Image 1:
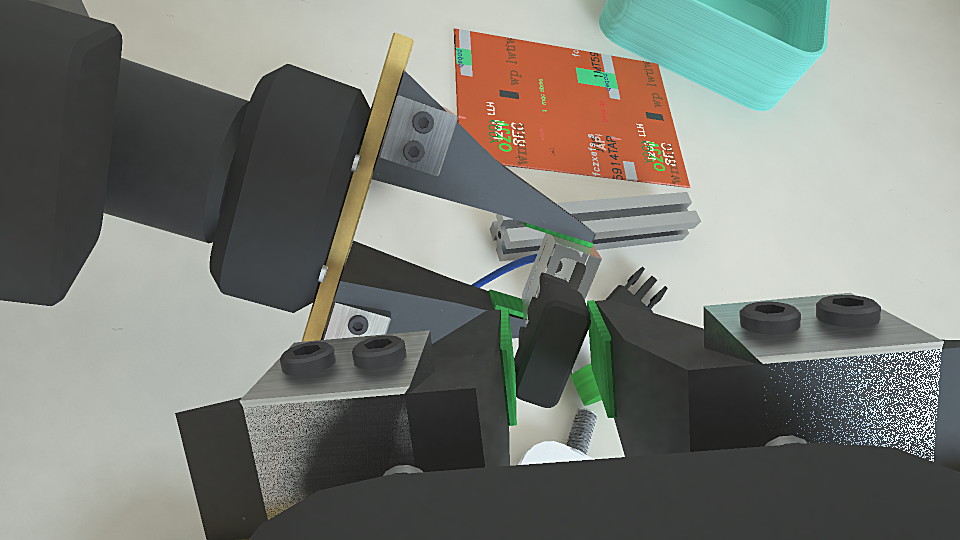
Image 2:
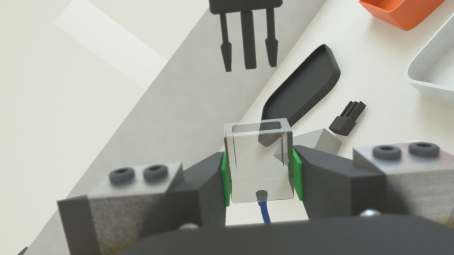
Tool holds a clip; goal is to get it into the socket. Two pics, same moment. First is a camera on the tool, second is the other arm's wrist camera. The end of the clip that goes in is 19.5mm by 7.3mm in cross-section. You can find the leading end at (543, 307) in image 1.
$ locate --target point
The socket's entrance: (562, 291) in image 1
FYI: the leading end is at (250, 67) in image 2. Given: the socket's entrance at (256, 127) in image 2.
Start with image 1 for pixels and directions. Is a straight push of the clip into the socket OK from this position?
No. Move the clip 6.3 mm right and 5.2 mm farther from the camera. Then push it straight in.
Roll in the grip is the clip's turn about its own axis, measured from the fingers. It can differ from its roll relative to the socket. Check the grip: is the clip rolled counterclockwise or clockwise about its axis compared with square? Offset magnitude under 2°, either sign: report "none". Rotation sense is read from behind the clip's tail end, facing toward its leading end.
Clockwise
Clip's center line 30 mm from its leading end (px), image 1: (550, 349)
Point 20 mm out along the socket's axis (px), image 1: (568, 312)
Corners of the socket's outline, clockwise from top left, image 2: (232, 125), (279, 121), (282, 128), (232, 133)
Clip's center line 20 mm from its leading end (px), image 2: (245, 7)
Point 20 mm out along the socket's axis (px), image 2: (252, 80)
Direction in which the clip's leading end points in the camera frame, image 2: [0.11, 0.92, 0.38]
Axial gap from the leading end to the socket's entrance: 26.7 mm
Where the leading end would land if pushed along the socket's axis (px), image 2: (255, 135)
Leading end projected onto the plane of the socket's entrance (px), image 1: (538, 280)
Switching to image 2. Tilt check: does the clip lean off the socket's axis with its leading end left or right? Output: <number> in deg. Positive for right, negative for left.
0
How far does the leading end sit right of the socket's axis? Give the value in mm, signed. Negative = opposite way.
-0.5
